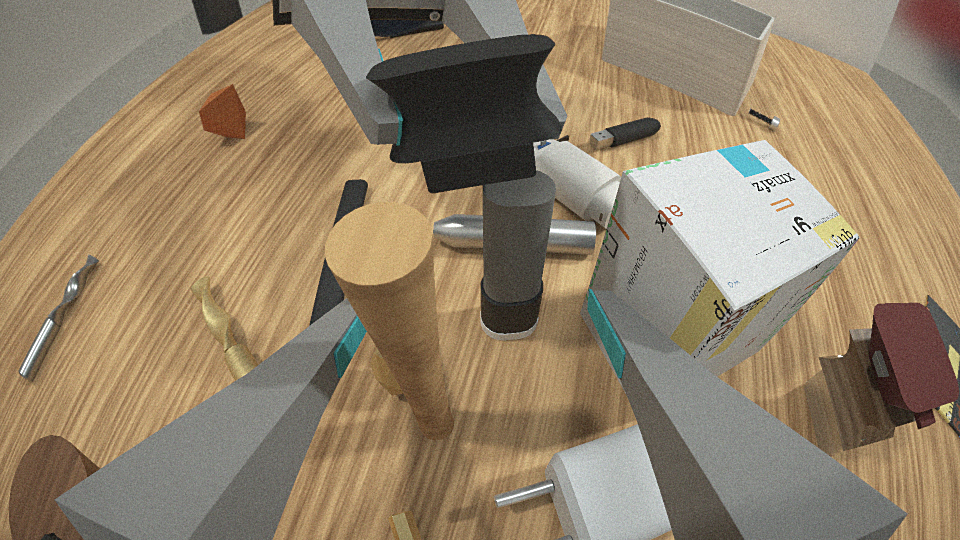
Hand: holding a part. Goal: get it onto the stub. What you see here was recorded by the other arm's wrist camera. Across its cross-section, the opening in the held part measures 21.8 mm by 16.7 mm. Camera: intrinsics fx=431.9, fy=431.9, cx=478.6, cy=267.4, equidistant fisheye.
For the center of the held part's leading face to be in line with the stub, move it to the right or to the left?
Right

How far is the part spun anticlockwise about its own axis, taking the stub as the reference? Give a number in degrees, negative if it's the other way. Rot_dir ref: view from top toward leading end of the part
-1

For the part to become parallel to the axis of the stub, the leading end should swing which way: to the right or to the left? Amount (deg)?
9° left

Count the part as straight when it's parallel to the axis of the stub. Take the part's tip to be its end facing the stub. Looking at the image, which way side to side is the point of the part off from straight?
Right

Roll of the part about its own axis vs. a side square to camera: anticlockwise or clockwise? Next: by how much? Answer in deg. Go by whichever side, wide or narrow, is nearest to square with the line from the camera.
1° clockwise

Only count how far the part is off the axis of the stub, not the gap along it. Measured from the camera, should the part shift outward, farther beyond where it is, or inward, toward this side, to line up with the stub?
Outward

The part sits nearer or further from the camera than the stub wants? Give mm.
Nearer, 1.4 mm.

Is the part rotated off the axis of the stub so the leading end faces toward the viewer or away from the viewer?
Toward

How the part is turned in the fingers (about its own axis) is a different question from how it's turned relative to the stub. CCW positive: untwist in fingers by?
+17°

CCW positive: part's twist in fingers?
-17°

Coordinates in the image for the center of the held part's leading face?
(480, 164)

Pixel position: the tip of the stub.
(519, 186)

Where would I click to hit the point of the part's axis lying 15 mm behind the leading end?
(470, 111)

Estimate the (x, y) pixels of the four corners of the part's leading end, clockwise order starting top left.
(431, 155), (524, 139), (537, 177), (428, 195)

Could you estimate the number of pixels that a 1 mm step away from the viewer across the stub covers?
2.4

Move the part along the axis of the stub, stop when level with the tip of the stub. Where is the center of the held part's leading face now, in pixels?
(480, 189)
